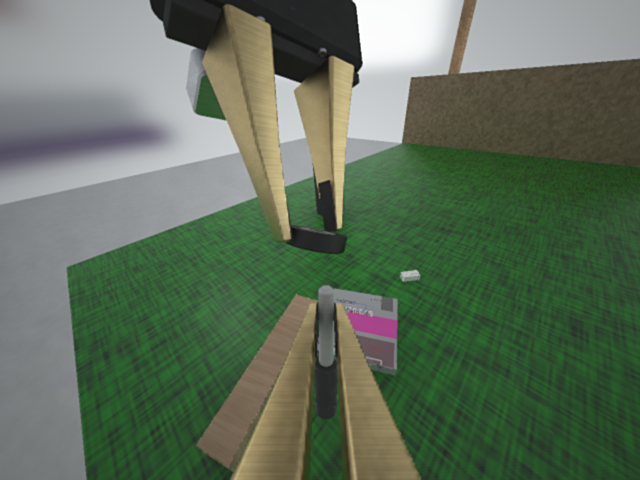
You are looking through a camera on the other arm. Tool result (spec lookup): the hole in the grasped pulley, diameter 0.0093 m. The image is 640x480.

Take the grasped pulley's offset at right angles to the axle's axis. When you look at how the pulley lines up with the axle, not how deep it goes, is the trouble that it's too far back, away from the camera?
Yes
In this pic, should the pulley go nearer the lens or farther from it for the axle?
Nearer
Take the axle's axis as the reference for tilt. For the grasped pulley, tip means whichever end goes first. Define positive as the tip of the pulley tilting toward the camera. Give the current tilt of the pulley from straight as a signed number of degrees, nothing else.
9
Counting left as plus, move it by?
-6.6 mm
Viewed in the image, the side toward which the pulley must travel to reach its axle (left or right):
Right
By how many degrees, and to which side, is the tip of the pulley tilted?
11° to the left
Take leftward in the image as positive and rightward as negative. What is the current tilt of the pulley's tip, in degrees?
11°
